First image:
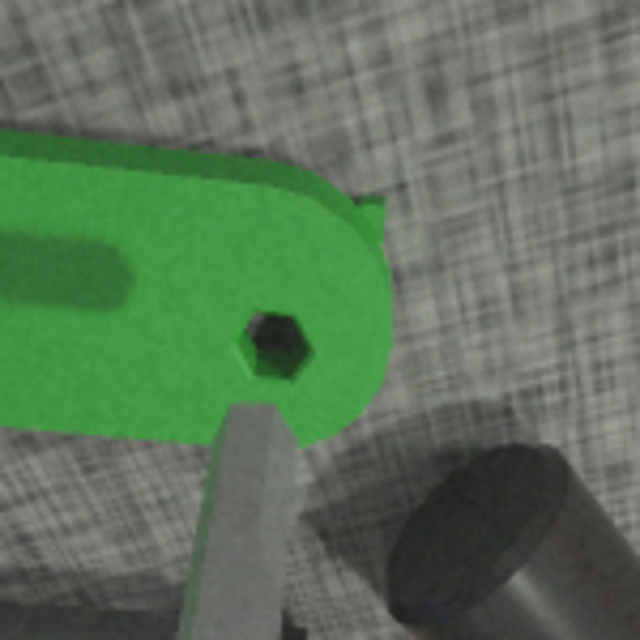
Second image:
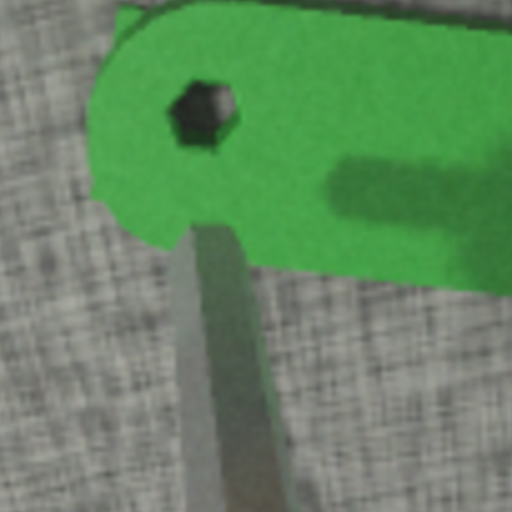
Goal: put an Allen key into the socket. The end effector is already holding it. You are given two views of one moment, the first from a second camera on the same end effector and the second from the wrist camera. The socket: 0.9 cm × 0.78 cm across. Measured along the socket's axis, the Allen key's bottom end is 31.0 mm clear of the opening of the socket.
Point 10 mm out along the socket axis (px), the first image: x=267, y=390
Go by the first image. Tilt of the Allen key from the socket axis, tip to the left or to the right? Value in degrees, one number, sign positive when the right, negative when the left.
0
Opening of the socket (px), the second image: x=206, y=116
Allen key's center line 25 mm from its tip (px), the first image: x=234, y=590
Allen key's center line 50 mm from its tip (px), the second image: x=241, y=492
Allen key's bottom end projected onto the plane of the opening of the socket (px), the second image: x=196, y=167
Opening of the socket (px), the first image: x=272, y=349
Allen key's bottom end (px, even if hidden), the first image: x=256, y=436
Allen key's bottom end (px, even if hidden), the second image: x=207, y=256
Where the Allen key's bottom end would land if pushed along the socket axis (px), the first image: x=274, y=295
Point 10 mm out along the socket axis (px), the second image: x=210, y=139
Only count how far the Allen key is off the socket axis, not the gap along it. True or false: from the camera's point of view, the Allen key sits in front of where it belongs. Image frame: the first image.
True
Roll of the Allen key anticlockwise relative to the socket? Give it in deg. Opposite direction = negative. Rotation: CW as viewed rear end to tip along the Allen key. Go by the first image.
5
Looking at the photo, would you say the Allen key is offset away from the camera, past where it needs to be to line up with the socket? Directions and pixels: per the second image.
Yes
